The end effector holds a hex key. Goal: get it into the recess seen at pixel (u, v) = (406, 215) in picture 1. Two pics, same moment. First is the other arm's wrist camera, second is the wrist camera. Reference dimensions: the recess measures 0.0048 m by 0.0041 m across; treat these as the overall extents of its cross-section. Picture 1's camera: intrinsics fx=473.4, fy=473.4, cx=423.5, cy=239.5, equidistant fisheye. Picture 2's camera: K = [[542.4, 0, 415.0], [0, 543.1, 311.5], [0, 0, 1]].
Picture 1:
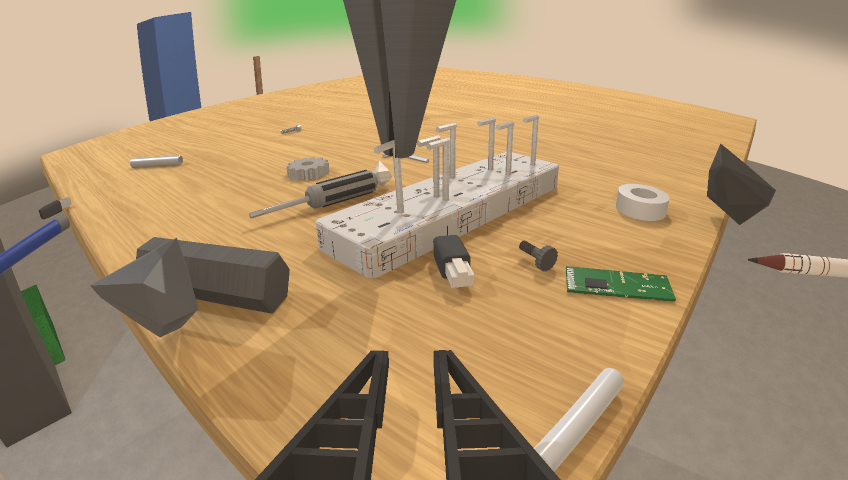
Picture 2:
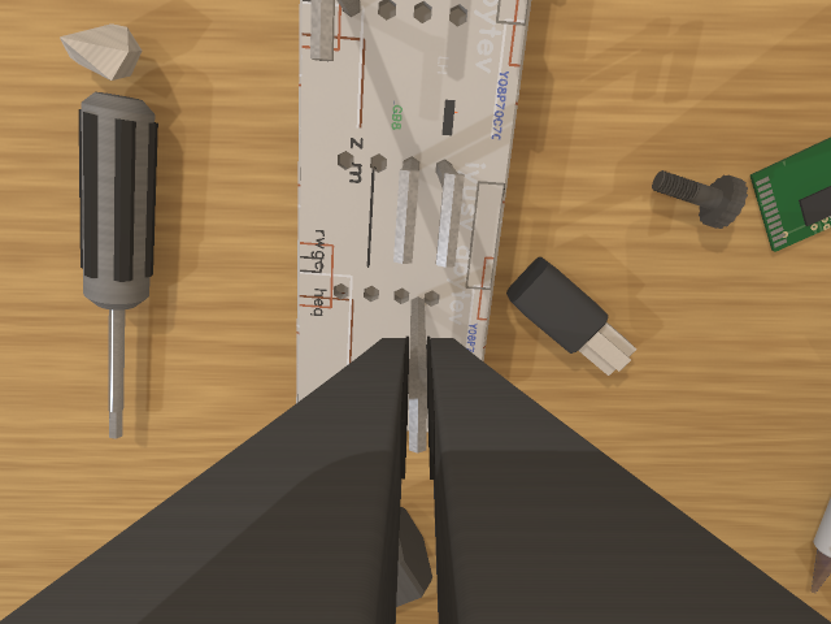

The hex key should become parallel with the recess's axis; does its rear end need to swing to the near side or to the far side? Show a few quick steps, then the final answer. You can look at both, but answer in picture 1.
If it were straight, the hex key would be seen about 67° from end-on
It's seen about 64° from end-on
Its rear end leans 67 - 64 = 3° to the near side, so its tip points to the far side
So: Far side

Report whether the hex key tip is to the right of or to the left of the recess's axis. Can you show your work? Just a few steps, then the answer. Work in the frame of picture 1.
Tip at (400, 212), recess at (406, 215)
Gap along the axis ≈ 1.3 mm
Pushed straight in, it lands at (400, 214)
Its miss has a component of 5.8 px left
Scale that way ≈ 1.67 px/mm
Offset = 5.8 / 1.67 = 3.5 mm
So: Left

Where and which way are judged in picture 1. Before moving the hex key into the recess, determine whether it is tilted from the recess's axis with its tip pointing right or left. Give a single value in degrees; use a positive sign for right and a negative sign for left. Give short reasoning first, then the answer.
Tip at (400, 212)
30 mm back along its center line: (397, 165)
If it were straight, that would be at (399, 164)
The difference has a component of 1.9 px left
At about 1.74 px/mm, that's 1.9 / 1.74 = 1.1 mm
Its rear end leans asin(1.1 / 30) = 2° that way, so its tip points right
So: 2

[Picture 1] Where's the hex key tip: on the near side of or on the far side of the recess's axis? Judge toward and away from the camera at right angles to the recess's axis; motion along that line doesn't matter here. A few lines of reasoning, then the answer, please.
Picture 1: tip at (400, 212), recess at (406, 215)
Picture 2: tip at (417, 303), recess at (431, 298)
Let g be the gap along the axis, d the offset away from picture 1's camera, and s the offset to the right in picture 1
s ≈ -3.4 mm
In picture 1 it looks 2.0 mm out along the axis: 0.91 g + 0.41 d = 2.0
In picture 2 it looks 1.0 mm out along the axis: 0.31 g - 0.75 d - 0.59 s = 1.0
Solving: g = 1.3 mm, d = 1.9 mm
So: Far side
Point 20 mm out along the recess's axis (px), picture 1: (405, 184)
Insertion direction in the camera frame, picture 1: [0.01, 0.89, 0.45]
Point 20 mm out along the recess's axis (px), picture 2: (433, 323)
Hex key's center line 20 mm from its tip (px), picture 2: (417, 333)
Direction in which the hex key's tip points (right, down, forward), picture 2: [0.00, -0.38, 0.93]
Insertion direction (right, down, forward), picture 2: [0.00, -0.33, 0.94]
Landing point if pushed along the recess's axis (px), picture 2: (417, 301)

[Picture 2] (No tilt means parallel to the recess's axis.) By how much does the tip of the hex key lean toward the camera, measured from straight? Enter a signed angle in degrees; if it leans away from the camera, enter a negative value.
3°

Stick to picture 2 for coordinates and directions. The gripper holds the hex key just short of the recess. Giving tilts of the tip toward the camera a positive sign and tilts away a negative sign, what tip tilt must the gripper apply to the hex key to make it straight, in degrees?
-3°
